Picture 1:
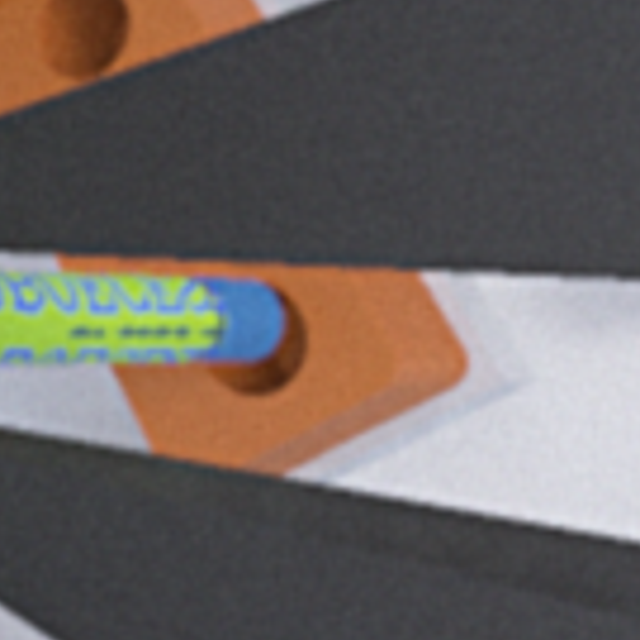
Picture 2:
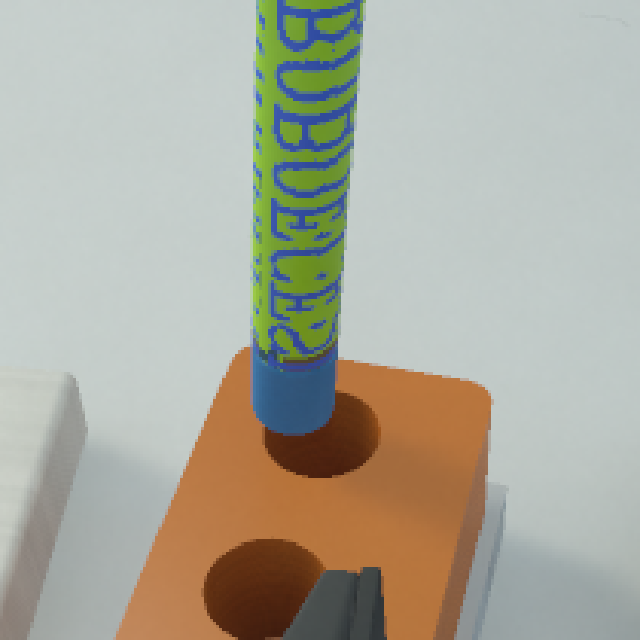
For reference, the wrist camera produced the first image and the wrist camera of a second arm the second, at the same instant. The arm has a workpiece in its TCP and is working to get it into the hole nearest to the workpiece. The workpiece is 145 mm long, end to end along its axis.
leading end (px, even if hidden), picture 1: (248, 319)
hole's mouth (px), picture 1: (251, 338)
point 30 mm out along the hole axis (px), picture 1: (145, 338)
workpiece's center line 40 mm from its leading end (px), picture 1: (73, 318)
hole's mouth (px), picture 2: (321, 432)
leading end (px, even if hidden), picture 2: (293, 406)
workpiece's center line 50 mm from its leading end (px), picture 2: (303, 135)
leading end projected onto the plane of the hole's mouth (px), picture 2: (295, 434)
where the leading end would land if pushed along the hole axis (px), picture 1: (268, 320)

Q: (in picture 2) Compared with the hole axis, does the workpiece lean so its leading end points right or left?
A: left

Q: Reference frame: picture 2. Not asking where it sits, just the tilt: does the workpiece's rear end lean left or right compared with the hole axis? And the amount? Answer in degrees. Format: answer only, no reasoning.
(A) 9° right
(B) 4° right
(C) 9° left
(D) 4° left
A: B

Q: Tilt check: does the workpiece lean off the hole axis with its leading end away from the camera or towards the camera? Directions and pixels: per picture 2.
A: away

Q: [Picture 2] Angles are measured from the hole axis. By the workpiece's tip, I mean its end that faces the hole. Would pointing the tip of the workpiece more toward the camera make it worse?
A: No

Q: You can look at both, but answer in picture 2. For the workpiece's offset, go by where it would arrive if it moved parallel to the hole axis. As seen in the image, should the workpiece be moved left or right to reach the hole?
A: Right

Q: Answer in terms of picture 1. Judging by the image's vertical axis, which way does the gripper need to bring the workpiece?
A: Down
